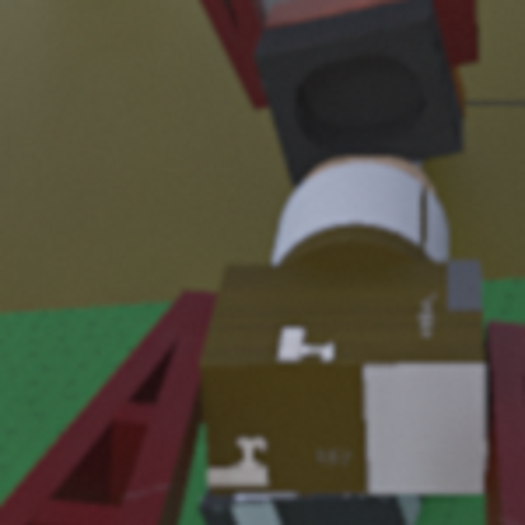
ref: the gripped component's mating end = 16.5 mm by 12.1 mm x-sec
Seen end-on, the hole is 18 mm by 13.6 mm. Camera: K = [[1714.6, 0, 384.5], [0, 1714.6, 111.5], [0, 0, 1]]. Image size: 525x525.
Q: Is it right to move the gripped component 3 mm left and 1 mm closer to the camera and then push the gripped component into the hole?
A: No. Turn the gripped component 12.1° counterclockwise, as seen from its tail end. Then make that move, and guide it straight in.
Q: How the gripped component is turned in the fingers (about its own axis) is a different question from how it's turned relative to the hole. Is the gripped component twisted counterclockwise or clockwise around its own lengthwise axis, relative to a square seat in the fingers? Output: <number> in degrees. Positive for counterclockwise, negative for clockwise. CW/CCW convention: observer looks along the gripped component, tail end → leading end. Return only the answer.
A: 7.5
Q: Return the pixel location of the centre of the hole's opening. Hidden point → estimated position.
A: [359, 104]
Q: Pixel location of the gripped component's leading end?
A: [367, 201]
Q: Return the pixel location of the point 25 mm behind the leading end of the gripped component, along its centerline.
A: [357, 297]
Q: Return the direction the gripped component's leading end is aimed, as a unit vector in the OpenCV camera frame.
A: [0.03, -0.36, 0.93]
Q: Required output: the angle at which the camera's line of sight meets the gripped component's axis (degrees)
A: 24.3
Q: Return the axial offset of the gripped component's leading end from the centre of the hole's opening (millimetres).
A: 28
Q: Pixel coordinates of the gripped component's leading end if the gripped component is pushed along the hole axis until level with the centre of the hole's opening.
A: [380, 118]
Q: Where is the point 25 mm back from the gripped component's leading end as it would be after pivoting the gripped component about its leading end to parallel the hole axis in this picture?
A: [353, 296]
